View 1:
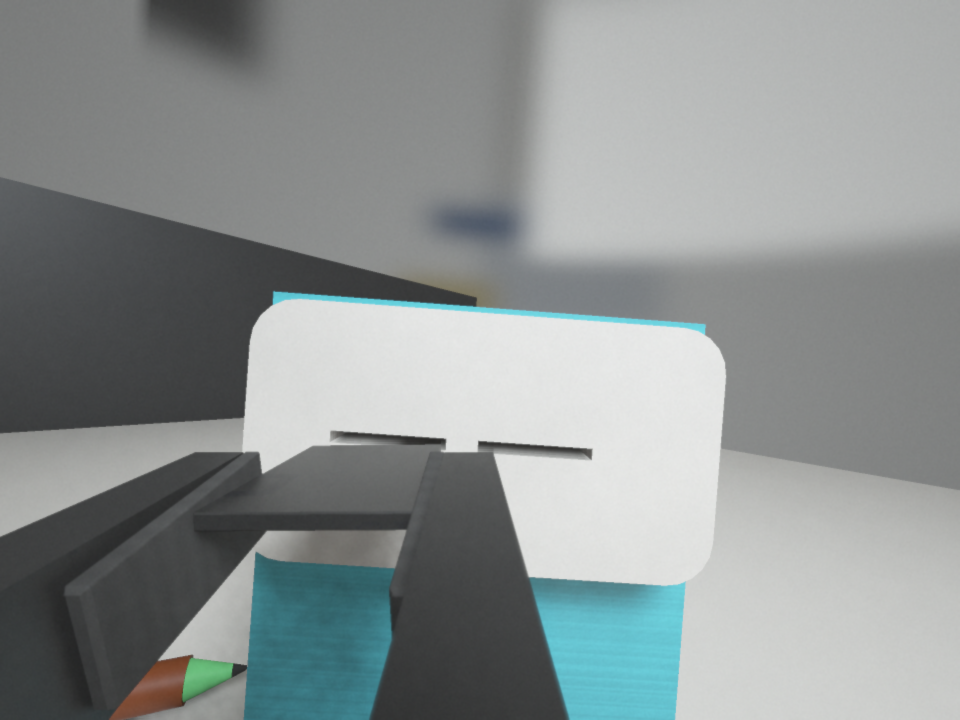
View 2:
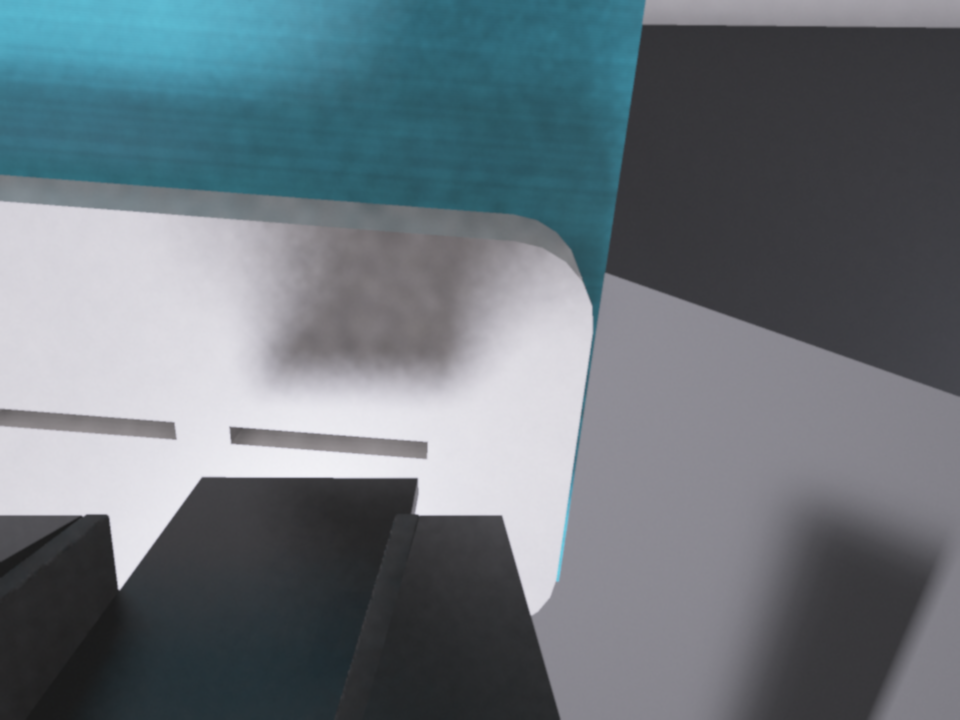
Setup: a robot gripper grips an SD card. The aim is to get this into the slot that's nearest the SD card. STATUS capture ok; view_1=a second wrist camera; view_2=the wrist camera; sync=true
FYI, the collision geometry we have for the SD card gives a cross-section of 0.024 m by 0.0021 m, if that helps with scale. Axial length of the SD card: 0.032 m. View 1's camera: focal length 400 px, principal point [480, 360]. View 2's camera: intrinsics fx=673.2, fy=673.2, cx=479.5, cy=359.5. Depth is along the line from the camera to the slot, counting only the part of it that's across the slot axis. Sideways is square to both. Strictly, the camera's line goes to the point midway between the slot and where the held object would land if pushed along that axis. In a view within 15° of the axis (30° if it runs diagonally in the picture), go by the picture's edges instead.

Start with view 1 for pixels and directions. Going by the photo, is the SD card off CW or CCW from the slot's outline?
It's off 4° CCW.
